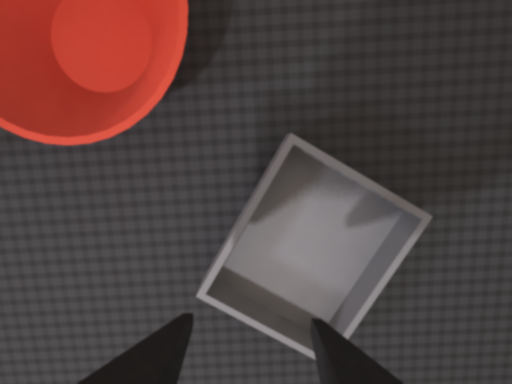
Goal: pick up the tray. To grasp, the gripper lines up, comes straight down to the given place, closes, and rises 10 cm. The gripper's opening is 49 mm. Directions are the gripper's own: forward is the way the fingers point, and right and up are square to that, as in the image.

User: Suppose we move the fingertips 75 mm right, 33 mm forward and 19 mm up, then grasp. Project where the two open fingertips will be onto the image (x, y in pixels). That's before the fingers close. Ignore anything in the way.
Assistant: (352, 253) and (447, 257)

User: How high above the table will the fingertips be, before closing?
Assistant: 32 mm

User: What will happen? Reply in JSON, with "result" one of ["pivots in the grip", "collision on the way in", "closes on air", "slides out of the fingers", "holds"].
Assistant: {"result": "closes on air"}

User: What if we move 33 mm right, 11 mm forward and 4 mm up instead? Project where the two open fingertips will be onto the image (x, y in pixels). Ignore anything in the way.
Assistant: (272, 299) and (380, 303)
